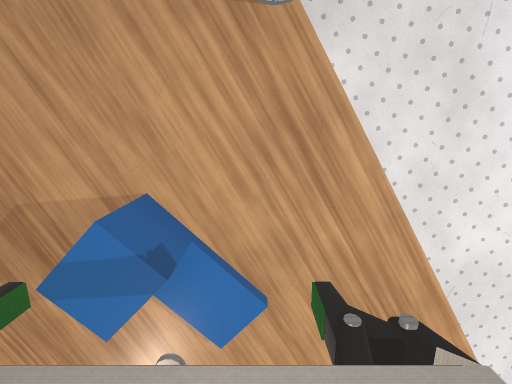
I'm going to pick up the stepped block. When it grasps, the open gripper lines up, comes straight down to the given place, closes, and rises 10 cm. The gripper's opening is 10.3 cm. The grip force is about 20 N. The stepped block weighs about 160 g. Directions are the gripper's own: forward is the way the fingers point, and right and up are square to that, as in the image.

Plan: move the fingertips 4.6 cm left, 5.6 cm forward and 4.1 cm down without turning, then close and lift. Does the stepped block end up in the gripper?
No.

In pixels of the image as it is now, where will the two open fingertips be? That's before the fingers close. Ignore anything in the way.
[45, 298] and [214, 298]

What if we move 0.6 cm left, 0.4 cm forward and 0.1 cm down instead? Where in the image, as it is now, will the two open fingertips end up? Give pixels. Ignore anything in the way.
[21, 290] and [292, 290]

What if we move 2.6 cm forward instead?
[76, 261] and [300, 260]

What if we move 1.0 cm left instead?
[1, 294] and [284, 294]
